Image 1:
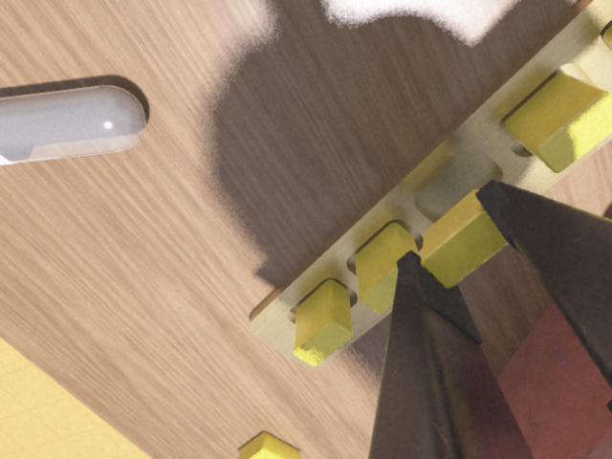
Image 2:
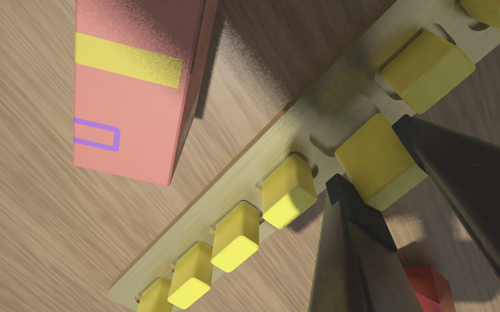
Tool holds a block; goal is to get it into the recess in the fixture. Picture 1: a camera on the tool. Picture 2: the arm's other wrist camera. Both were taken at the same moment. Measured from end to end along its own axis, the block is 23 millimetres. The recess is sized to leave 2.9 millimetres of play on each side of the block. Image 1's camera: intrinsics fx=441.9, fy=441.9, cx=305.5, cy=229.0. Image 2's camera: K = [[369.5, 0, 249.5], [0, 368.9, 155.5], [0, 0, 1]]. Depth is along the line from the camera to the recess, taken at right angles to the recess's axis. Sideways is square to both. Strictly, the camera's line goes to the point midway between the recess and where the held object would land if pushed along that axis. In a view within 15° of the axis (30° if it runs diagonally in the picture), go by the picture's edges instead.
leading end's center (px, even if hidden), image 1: (461, 223)
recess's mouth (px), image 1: (458, 189)
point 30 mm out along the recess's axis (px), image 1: (491, 242)
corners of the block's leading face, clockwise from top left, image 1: (425, 233), (476, 189), (499, 212), (446, 254)
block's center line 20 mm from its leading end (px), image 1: (464, 247)
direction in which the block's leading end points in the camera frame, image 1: [0.28, -0.31, 0.91]
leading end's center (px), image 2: (362, 138)
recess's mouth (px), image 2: (344, 126)
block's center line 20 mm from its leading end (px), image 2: (394, 181)
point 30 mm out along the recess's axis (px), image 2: (364, 171)
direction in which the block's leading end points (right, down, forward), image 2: [-0.24, -0.66, 0.71]
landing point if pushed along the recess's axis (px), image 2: (352, 118)
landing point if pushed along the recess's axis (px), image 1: (447, 199)

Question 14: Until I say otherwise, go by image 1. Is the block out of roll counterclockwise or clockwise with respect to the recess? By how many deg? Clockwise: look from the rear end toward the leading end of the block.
counterclockwise, 1 deg

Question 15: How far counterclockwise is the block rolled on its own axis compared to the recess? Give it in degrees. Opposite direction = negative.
1

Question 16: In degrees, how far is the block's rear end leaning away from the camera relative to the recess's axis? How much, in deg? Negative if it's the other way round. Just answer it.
-19

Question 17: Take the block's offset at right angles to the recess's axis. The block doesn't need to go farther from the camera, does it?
No, it doesn't.

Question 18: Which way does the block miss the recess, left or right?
left

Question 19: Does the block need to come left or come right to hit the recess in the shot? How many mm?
Right, 4 mm

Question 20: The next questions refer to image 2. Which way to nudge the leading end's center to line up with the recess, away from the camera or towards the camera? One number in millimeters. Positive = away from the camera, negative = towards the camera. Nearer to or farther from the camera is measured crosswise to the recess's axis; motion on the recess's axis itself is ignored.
2

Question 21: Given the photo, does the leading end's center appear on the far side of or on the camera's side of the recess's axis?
camera's side
